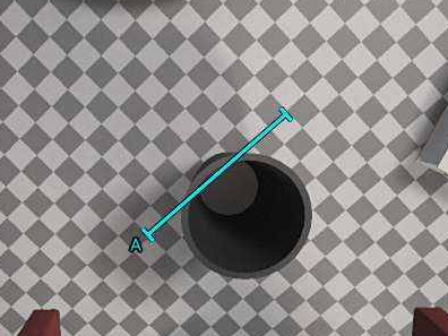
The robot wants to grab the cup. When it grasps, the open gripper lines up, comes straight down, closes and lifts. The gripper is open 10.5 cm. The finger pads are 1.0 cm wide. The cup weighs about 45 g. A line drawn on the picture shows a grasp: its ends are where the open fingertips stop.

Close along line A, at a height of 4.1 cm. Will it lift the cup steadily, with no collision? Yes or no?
Yes
